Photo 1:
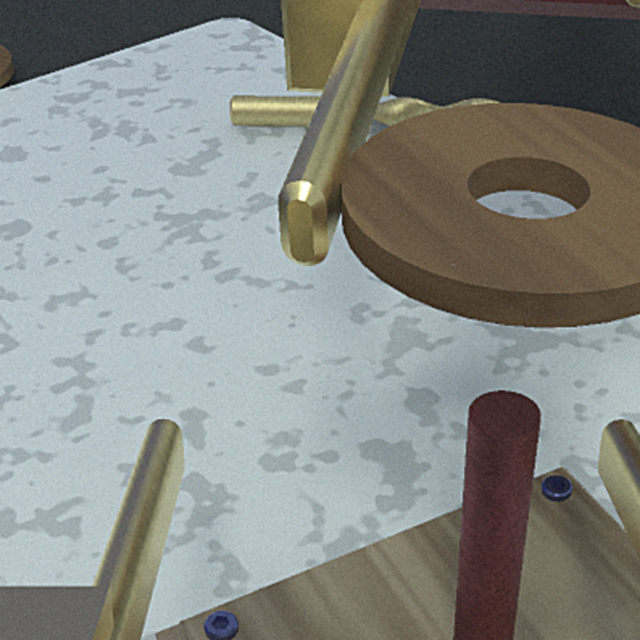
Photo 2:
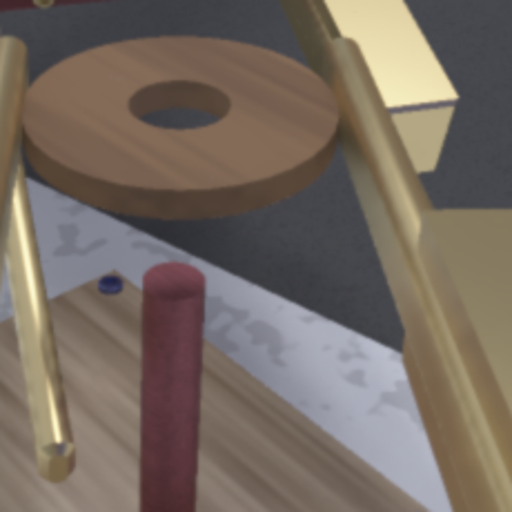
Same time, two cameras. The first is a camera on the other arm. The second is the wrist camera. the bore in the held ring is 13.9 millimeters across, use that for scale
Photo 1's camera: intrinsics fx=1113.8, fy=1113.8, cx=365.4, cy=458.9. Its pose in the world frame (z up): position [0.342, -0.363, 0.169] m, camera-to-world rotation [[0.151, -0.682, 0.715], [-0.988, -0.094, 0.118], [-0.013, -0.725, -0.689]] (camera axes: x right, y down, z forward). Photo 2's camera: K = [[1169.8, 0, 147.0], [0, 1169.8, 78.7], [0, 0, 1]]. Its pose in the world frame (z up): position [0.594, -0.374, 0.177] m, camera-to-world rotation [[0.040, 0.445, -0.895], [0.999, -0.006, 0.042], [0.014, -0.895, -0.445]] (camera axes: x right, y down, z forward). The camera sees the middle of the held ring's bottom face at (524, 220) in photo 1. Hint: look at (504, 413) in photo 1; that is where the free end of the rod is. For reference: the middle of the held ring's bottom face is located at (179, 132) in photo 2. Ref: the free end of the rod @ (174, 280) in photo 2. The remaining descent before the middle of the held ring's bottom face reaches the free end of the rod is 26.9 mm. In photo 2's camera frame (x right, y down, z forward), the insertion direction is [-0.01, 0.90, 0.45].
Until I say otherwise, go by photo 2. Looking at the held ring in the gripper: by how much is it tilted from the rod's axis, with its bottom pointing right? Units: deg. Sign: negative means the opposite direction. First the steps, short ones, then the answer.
Bottom at (179, 132)
10 mm back along its center line: (179, 66)
If it were straight, that would be at (181, 66)
The difference has a component of 1.6 px left
At about 7.57 px/mm, that's 1.6 / 7.57 = 0.2 mm
Its upper end leans asin(0.2 / 10) = 1° that way, so its bottom points right
Answer: 1
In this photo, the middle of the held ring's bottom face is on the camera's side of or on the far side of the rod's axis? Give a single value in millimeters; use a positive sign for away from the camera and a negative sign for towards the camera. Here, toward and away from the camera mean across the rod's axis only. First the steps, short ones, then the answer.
Photo 2: bottom at (179, 132), rod at (174, 280)
Photo 1: bottom at (524, 220), rod at (504, 413)
Let g be the gap along the axis, d the offset away from photo 2's camera, and s the offset to the right in photo 2
s ≈ 0.1 mm
In photo 2 it looks 19.8 mm out along the axis: 0.81 g + 0.59 d = 19.8
In photo 1 it looks 22.4 mm out along the axis: 0.76 g - 0.65 d + 0.05 s = 22.4
Solving: g = 26.8 mm, d = -3.2 mm
Answer: -3.2
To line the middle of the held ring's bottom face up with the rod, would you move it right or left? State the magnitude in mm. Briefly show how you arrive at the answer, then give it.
Bottom at (179, 132), rod at (174, 280)
Gap along the axis ≈ 26.9 mm
Pushed straight on, it lands at (174, 293)
Its miss has a component of 0.8 px right
Scale that way ≈ 6.79 px/mm
Offset = 0.8 / 6.79 = 0.1 mm
Answer: 0.1 mm left
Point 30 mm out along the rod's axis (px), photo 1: (524, 211)
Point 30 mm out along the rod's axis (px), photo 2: (179, 101)
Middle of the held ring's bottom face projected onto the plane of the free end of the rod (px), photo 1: (507, 398)
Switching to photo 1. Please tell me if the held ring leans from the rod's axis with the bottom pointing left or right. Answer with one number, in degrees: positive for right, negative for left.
-1
